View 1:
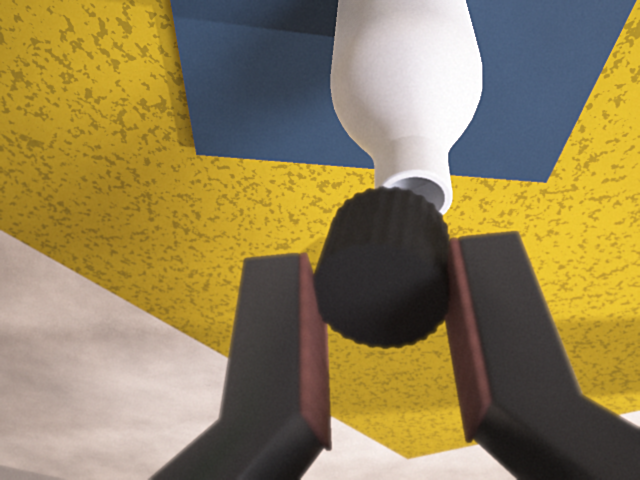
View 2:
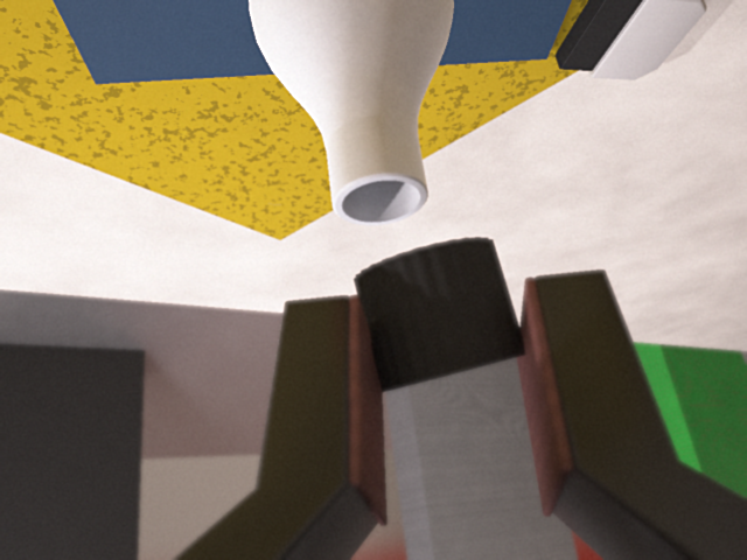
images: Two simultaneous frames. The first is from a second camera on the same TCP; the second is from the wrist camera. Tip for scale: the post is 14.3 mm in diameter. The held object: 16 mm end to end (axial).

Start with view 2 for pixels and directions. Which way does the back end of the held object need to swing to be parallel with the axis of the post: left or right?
Left

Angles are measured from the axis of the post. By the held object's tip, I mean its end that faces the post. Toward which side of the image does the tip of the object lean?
Left

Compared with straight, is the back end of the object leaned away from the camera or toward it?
Away from the camera

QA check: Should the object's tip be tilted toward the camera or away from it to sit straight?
The tip should be tilted 14° away from the camera.

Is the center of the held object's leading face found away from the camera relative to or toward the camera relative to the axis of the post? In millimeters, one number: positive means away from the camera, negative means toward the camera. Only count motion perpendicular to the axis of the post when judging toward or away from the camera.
1
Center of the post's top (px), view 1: (413, 200)
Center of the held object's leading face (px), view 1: (388, 238)
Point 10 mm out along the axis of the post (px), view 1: (415, 240)
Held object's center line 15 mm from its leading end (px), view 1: (379, 294)
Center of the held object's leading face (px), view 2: (423, 262)
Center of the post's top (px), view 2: (380, 202)
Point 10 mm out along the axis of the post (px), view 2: (389, 263)
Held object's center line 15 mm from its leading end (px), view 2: (452, 365)
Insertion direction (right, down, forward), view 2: [-0.12, -0.91, 0.41]
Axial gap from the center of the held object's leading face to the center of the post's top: 10 mm
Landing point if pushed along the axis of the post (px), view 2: (412, 200)
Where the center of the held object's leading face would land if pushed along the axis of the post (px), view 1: (387, 197)
